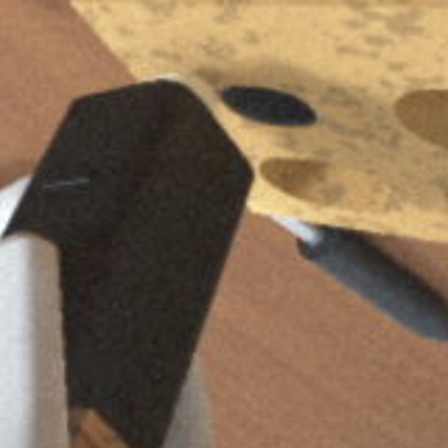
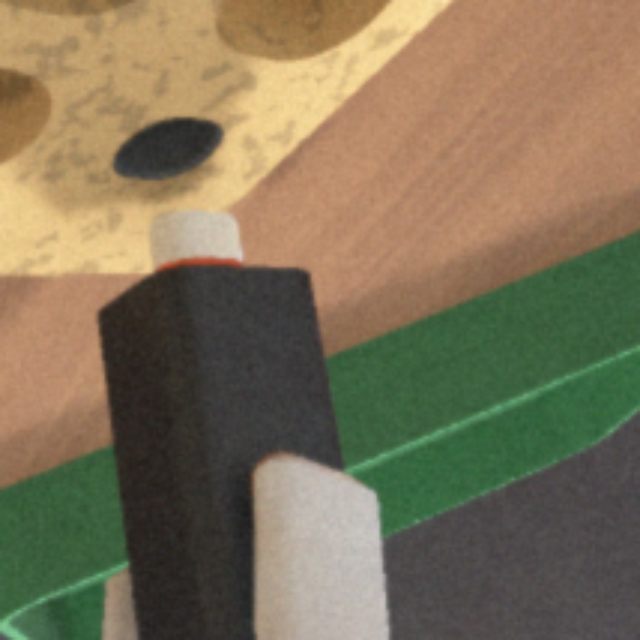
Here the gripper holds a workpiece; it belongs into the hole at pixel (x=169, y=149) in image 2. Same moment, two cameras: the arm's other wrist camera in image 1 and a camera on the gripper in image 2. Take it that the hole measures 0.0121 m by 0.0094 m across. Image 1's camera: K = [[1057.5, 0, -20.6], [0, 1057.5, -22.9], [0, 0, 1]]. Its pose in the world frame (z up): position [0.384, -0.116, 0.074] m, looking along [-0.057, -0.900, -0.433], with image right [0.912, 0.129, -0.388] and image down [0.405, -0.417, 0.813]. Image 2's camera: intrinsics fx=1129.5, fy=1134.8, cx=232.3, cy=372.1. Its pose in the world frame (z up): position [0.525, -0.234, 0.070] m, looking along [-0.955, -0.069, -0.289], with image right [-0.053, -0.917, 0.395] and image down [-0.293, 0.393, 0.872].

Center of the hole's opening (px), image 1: (267, 107)
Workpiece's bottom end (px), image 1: (180, 95)
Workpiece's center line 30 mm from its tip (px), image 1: (99, 279)
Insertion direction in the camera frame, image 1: [0.39, -0.81, 0.43]
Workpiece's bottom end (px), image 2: (191, 223)
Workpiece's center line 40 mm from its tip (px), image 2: (244, 575)
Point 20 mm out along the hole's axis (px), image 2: (244, 312)
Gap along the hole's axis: 0.36 cm
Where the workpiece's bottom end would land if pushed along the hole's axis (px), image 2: (179, 197)
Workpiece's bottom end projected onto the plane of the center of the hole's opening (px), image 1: (188, 71)
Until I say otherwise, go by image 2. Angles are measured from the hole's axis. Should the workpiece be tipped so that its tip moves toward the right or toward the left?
Its tip should move toward the left.
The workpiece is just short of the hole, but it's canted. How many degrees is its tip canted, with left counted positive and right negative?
-15°
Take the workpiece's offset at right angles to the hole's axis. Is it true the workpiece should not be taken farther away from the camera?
Yes
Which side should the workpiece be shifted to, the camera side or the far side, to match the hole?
The camera side, 11.4 mm.
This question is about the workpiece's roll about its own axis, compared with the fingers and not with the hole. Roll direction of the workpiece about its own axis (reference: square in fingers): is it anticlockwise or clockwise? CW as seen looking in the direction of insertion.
Anticlockwise
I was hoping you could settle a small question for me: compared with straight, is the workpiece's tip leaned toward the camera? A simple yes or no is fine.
Yes
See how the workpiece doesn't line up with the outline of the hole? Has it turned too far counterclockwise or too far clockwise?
counterclockwise
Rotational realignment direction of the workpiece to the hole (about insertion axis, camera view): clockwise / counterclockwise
clockwise
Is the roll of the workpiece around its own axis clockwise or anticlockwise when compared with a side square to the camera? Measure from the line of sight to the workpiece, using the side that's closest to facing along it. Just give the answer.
Clockwise
